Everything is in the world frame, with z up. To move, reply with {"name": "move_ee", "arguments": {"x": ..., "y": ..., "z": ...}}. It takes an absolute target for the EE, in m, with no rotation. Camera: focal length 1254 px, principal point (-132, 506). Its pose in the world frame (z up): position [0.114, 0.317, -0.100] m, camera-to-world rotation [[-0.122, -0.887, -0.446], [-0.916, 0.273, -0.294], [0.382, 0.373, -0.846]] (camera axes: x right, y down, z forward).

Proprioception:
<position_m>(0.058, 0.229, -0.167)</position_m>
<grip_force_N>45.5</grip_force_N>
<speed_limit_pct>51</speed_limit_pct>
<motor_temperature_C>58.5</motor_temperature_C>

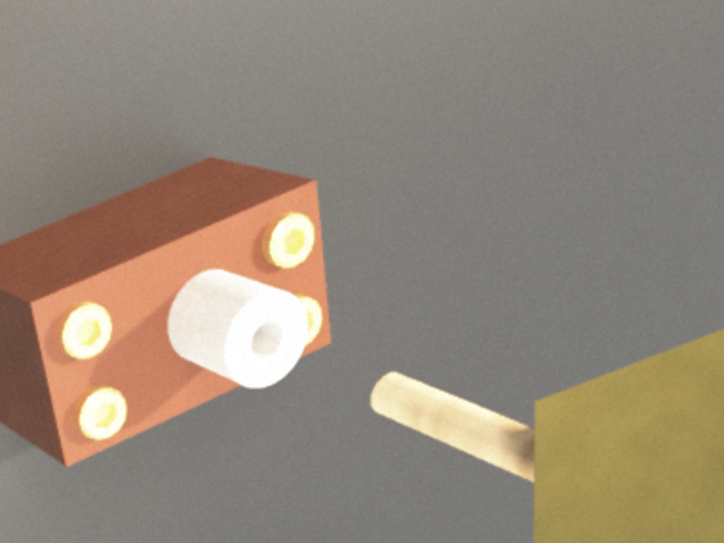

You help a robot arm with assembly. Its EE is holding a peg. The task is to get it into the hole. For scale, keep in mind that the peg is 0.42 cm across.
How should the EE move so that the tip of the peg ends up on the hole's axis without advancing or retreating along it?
{"name": "move_ee", "arguments": {"x": 0.057, "y": 0.227, "z": -0.167}}
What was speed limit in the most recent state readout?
51%
